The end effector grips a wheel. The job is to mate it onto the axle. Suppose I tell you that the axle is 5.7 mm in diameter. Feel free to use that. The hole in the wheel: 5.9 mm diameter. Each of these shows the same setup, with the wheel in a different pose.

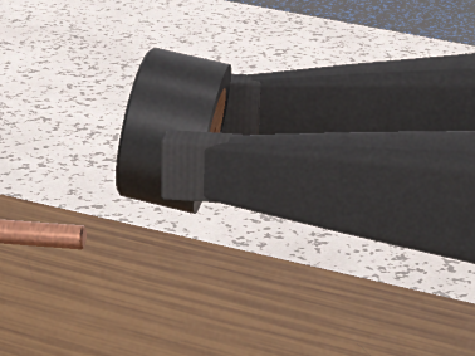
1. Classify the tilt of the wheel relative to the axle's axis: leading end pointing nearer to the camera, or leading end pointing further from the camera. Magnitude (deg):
Nearer, 1°
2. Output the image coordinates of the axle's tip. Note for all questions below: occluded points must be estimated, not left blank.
[84, 237]
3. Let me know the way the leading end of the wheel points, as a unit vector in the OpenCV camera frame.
[-0.96, -0.24, 0.11]

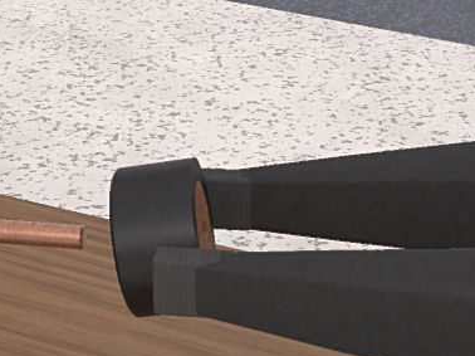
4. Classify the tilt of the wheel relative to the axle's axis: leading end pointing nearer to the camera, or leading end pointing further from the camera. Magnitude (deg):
Further, 1°
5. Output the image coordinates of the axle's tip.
[84, 237]
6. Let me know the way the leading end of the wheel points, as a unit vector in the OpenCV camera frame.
[-0.98, 0.12, 0.17]

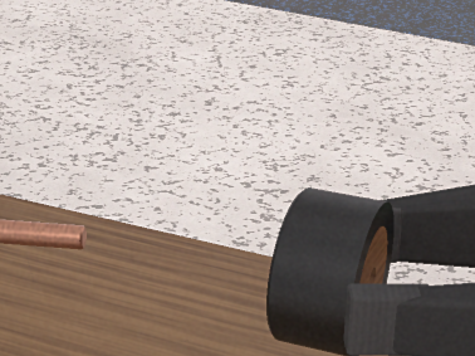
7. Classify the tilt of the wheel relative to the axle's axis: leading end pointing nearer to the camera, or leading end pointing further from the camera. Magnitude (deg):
Further, 13°
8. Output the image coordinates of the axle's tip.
[84, 237]
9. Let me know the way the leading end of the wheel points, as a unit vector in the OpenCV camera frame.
[-0.91, -0.21, 0.36]

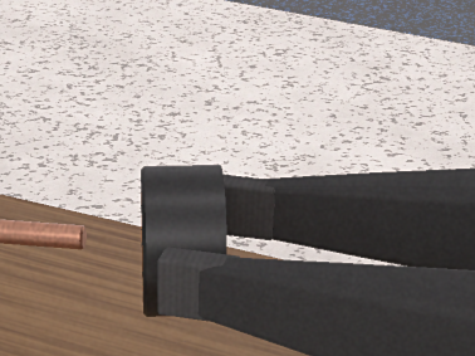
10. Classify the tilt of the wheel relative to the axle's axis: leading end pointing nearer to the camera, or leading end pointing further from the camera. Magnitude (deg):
Nearer, 10°
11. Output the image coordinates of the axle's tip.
[84, 237]
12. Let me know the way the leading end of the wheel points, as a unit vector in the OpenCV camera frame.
[-1.00, 0.02, -0.02]

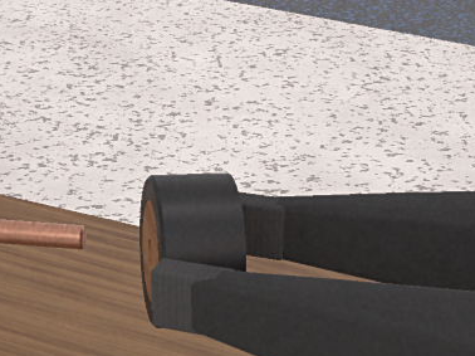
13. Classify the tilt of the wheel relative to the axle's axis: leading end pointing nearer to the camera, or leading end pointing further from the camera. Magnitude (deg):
Nearer, 18°
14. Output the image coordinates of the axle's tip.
[84, 237]
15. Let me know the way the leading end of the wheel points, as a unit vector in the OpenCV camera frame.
[-0.99, 0.05, -0.15]

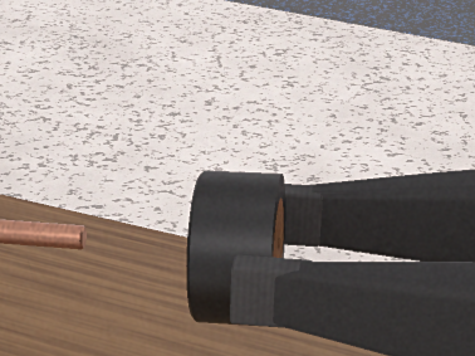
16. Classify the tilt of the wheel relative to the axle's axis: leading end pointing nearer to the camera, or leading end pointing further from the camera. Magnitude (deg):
Further, 2°
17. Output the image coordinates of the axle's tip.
[84, 237]
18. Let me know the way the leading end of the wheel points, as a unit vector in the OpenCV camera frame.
[-0.98, -0.06, 0.18]

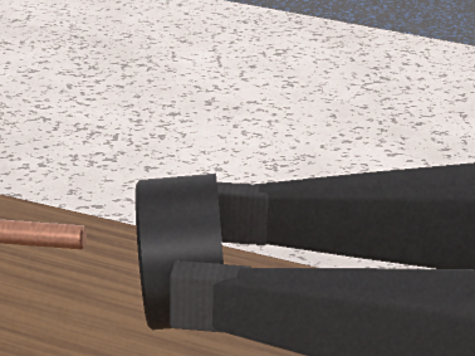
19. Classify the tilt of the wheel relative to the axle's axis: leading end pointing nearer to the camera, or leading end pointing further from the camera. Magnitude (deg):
Nearer, 6°
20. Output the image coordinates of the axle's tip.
[84, 237]
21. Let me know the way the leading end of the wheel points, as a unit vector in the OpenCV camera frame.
[-1.00, 0.08, 0.05]

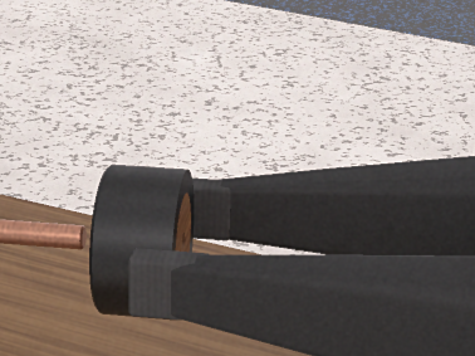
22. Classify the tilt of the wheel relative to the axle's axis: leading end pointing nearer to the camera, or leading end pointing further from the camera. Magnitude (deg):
0°
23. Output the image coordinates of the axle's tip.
[84, 237]
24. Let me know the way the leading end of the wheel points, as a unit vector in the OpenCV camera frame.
[-0.99, -0.08, 0.15]
